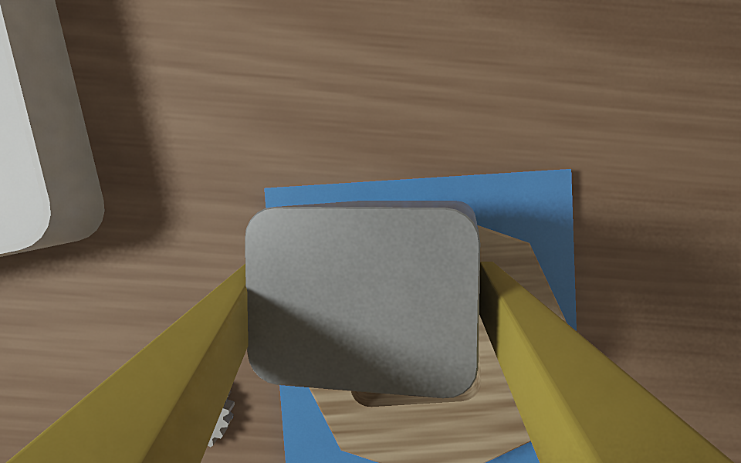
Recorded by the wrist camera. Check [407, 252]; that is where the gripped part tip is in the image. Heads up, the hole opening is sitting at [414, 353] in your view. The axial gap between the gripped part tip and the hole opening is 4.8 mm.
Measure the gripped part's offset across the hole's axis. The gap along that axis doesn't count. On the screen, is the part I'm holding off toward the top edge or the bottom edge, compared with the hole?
top
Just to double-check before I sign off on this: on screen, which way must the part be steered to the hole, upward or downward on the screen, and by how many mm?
Downward, 38 mm
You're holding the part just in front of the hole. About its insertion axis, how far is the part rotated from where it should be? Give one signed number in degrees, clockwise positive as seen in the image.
+4°
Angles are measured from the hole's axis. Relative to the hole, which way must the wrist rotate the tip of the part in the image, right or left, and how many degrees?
Left, 11 degrees
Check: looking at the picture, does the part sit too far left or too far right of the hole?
Too far left
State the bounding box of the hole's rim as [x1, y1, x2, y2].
[344, 298, 482, 408]
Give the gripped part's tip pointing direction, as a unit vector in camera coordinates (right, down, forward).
[0.20, -0.08, 0.98]
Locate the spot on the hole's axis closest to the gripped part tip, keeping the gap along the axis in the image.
[415, 357]
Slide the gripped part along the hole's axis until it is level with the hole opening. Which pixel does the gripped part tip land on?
[406, 250]
